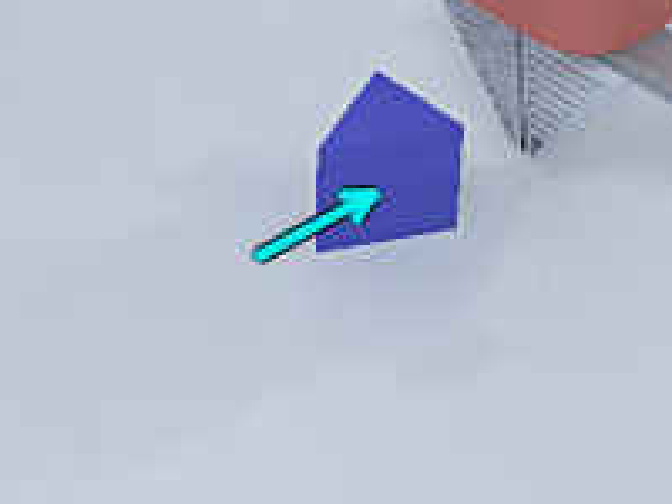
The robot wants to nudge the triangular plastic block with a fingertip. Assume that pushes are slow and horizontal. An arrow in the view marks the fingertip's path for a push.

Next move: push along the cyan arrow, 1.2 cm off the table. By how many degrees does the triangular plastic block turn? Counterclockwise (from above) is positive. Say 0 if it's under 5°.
0
